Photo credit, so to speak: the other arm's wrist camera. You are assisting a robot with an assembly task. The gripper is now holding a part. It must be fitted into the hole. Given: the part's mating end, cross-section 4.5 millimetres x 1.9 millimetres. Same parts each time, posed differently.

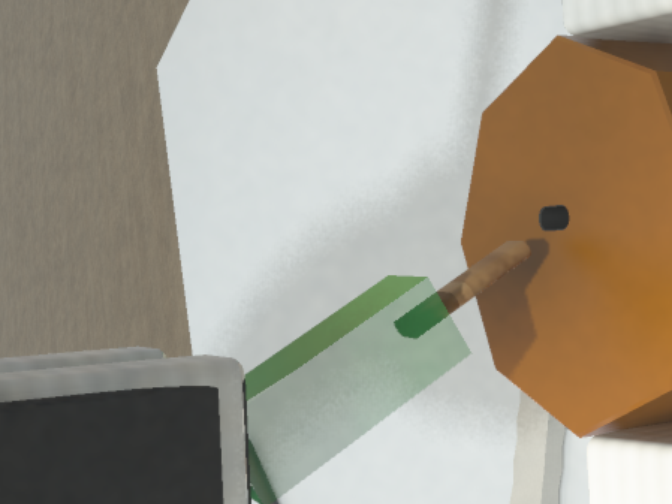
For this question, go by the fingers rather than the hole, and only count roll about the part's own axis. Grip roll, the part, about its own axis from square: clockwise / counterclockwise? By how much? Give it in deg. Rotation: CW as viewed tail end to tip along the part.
Counterclockwise, 1.5°

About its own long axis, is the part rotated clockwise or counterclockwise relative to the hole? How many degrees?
Counterclockwise, 0.2°

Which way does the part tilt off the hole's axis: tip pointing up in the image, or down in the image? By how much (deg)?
Up, 29.8°

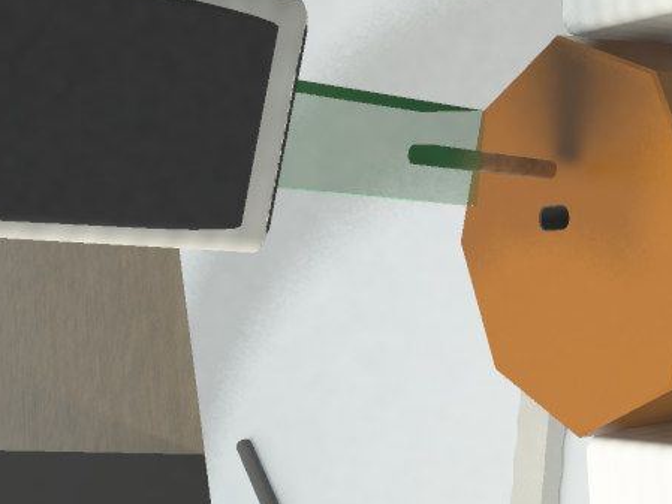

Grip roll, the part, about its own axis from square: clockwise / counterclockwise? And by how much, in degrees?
Counterclockwise, 10.9°

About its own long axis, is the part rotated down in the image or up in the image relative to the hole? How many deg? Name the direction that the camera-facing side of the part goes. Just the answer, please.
Down, 6.1°

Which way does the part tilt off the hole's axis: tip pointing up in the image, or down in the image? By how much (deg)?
Down, 5.6°

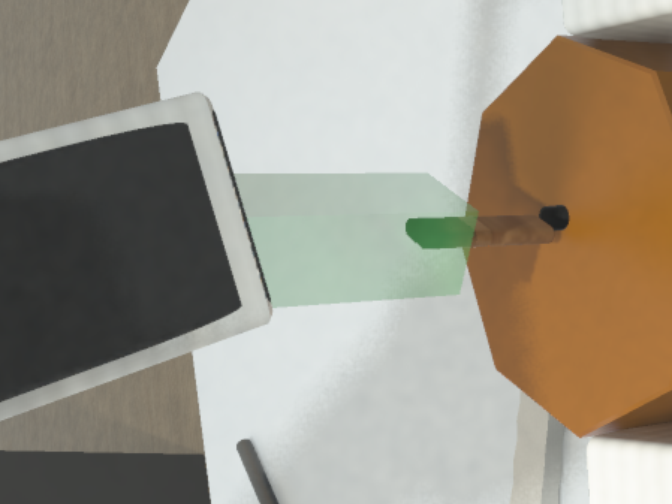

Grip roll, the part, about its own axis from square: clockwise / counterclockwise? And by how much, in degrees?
Clockwise, 26.6°

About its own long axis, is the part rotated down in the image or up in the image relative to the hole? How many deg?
Down, 26.8°

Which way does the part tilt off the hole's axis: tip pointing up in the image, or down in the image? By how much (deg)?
Down, 0.2°

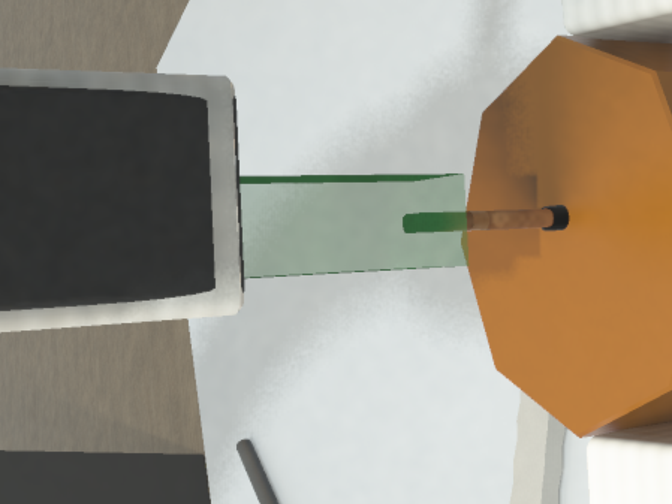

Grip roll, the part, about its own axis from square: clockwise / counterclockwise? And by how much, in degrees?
0.0°

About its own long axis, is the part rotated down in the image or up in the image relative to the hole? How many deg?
0.0°

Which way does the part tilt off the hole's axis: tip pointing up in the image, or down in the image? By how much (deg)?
0.0°

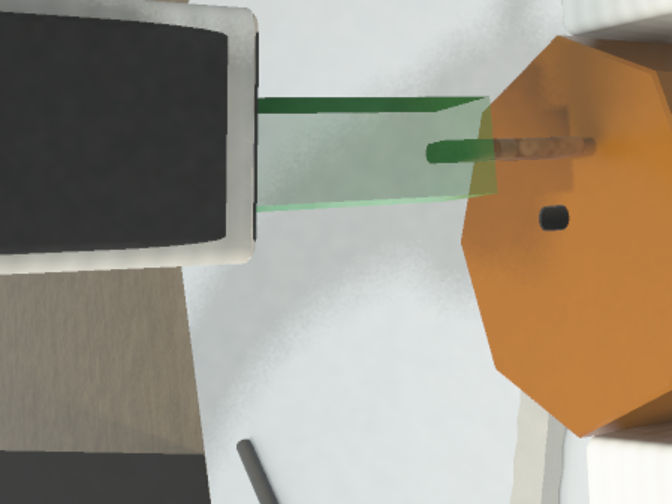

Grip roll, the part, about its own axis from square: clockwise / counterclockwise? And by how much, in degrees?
Counterclockwise, 8.8°

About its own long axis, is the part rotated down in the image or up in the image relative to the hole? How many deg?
Up, 0.9°

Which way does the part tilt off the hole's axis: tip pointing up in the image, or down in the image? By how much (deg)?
Up, 1.6°

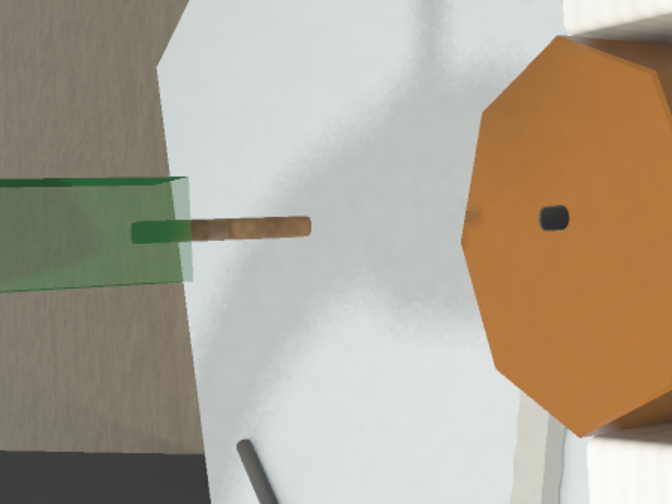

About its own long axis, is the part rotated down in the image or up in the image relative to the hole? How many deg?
0.0°

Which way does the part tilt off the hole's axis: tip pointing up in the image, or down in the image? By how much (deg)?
Up, 0.1°

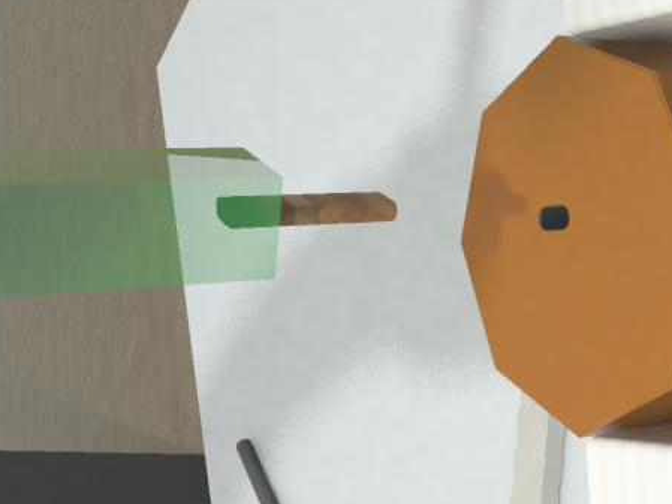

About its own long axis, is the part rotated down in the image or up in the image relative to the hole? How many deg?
Down, 20.4°

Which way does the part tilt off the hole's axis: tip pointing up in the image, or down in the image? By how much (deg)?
Up, 0.6°

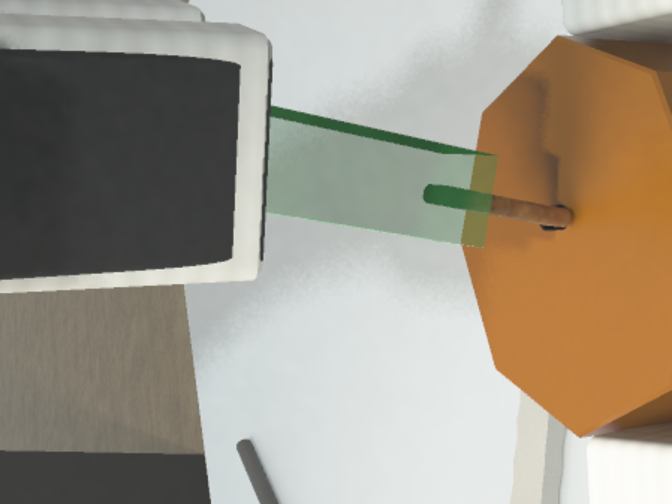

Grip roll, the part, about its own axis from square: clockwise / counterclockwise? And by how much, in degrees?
Counterclockwise, 11.9°

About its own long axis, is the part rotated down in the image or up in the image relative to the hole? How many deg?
Down, 6.5°

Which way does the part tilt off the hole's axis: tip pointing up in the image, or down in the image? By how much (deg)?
Down, 9.9°
